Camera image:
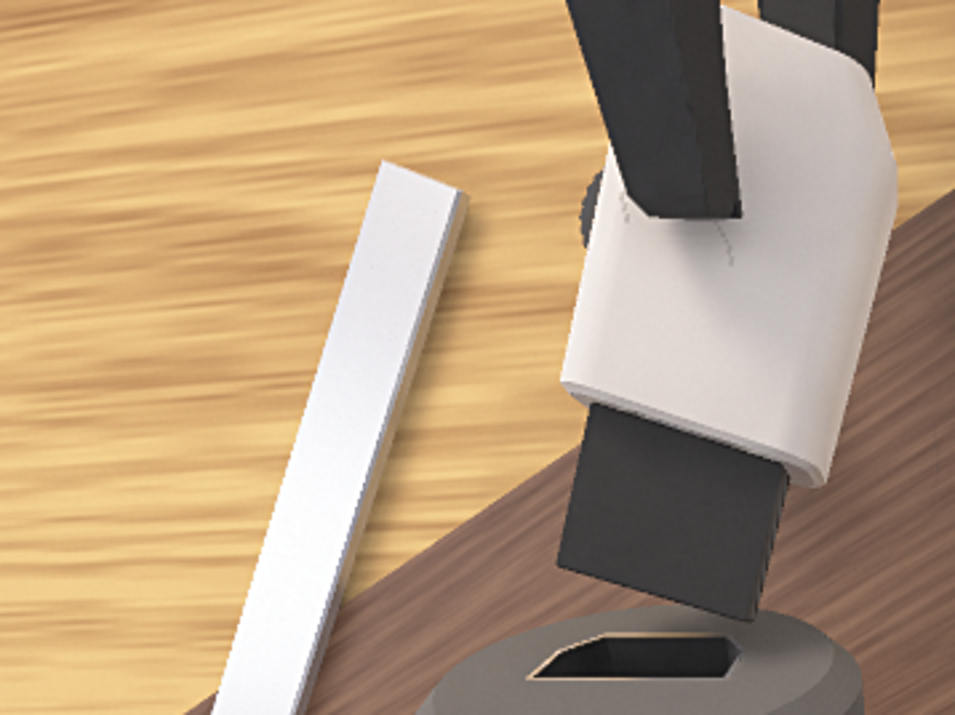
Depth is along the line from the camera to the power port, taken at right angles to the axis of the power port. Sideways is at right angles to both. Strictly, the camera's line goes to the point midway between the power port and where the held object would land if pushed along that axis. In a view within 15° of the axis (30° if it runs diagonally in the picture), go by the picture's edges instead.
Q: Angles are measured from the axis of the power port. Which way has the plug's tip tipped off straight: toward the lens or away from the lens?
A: Toward the lens, by 14°.

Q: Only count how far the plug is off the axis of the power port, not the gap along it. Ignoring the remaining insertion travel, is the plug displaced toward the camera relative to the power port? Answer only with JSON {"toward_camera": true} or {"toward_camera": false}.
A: {"toward_camera": false}

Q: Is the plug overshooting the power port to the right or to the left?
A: right

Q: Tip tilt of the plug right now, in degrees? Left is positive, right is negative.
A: +23°
